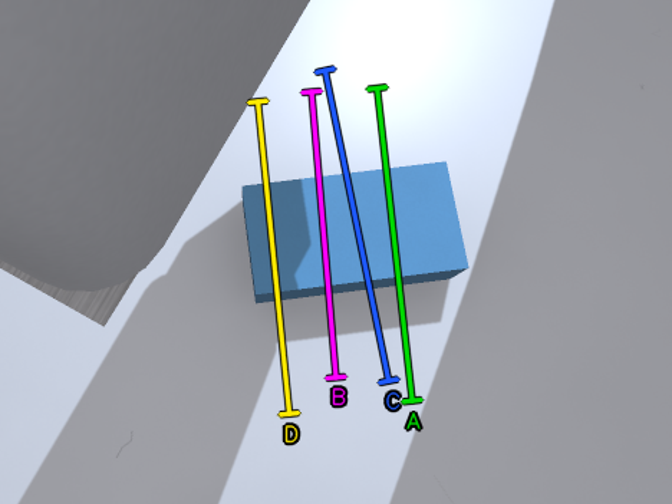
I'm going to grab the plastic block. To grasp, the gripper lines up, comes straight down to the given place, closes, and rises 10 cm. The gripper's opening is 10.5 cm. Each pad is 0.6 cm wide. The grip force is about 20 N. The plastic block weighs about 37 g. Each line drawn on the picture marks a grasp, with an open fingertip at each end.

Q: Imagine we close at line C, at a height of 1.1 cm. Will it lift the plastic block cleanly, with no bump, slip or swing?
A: Yes.
